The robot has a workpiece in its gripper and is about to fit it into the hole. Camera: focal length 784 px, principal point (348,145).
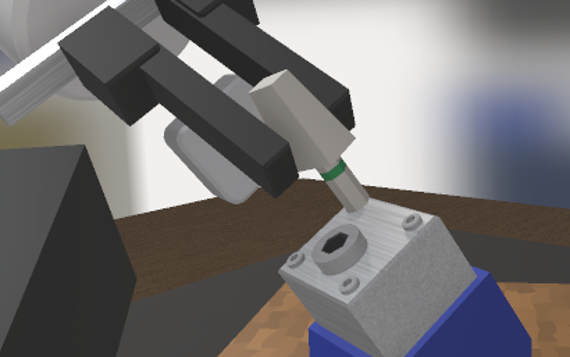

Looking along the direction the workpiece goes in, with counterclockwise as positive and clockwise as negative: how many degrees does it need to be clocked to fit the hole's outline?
-15°
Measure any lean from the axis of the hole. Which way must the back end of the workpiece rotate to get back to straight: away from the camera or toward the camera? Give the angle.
Toward the camera, 5°
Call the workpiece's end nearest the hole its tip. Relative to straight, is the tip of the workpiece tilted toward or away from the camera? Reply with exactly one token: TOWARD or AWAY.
TOWARD
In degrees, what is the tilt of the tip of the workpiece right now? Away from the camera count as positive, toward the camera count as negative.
-5°
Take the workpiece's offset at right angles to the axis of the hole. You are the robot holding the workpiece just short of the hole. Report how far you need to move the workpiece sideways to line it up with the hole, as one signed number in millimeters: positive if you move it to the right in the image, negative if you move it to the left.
-12.0 mm
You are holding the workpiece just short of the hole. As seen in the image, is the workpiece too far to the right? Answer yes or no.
Yes
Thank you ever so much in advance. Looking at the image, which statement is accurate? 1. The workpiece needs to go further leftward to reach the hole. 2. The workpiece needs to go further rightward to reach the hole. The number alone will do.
1
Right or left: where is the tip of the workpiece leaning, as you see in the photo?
right
